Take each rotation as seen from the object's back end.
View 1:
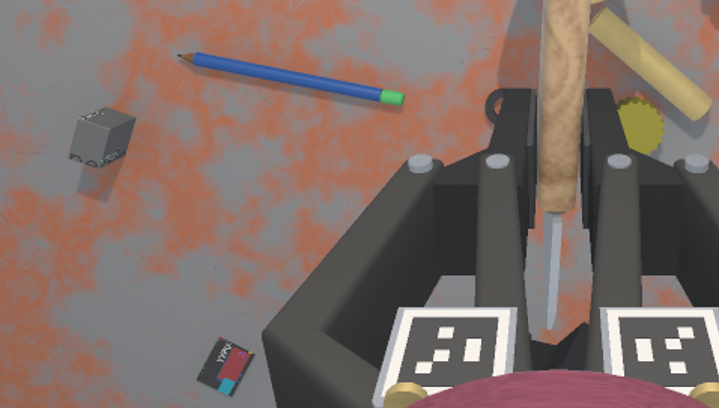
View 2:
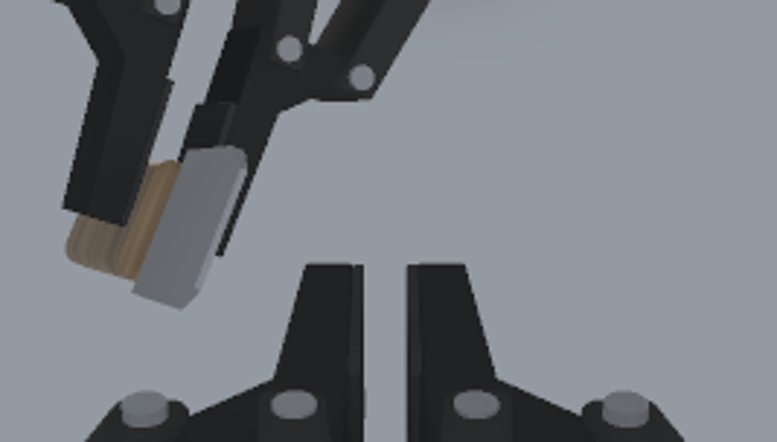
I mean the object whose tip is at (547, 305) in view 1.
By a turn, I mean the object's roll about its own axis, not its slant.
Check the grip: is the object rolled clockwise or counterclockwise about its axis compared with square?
Counterclockwise
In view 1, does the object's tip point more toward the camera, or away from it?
Away
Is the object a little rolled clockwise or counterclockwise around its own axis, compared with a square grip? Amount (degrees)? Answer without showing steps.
Counterclockwise, 4°
